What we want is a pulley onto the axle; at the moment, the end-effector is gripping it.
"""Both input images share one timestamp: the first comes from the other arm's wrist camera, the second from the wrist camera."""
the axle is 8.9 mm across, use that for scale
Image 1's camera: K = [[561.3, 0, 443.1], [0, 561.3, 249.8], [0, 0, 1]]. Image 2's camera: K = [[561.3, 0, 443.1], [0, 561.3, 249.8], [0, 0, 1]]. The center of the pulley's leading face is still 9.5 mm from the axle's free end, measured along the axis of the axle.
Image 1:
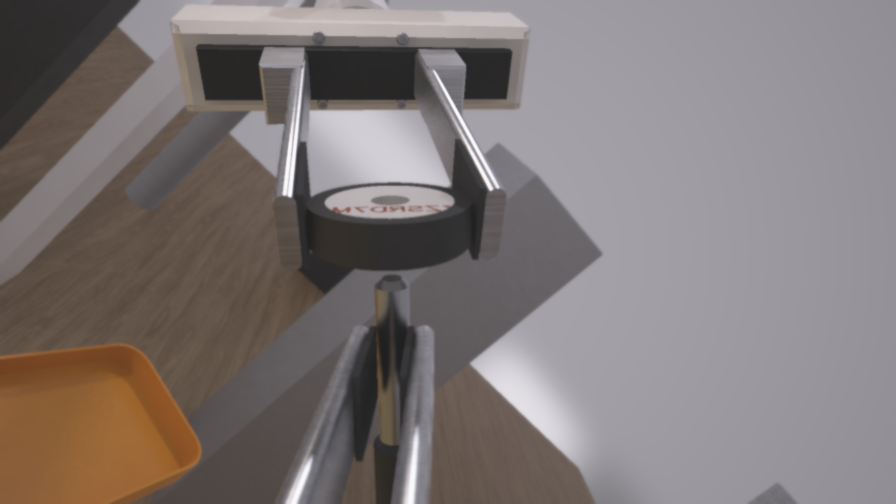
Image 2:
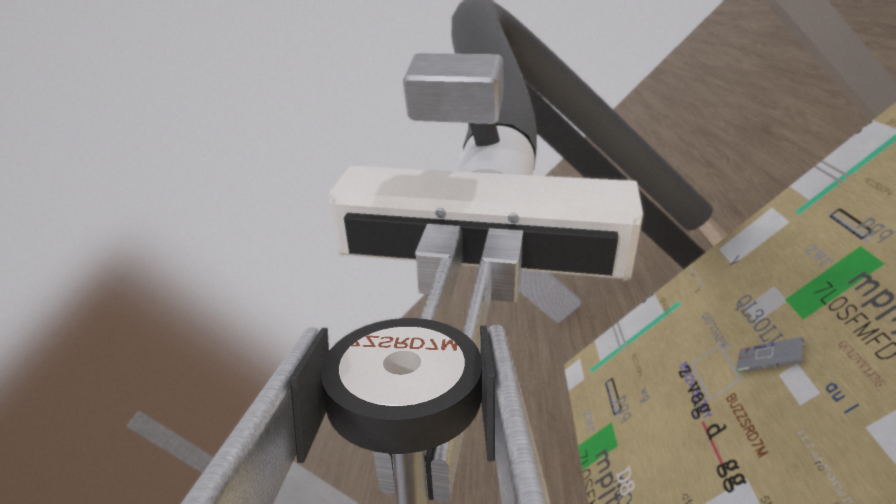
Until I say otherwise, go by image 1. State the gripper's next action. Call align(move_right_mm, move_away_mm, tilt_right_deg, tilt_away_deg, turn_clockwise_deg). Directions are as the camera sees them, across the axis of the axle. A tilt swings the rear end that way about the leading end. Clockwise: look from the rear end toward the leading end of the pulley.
align(0.0, 0.0, 0, 0, 0)
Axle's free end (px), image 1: (391, 278)
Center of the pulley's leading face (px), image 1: (391, 242)
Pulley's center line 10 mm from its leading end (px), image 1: (390, 204)
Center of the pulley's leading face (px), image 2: (404, 396)
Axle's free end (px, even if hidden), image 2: (406, 424)
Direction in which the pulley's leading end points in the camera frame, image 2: [0.02, 0.89, 0.45]
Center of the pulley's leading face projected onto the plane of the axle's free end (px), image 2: (406, 424)
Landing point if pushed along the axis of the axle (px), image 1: (392, 278)
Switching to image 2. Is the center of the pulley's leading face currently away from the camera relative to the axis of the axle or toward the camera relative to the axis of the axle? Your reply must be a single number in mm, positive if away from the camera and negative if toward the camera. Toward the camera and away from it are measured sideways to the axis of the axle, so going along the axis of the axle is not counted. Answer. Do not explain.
0.0
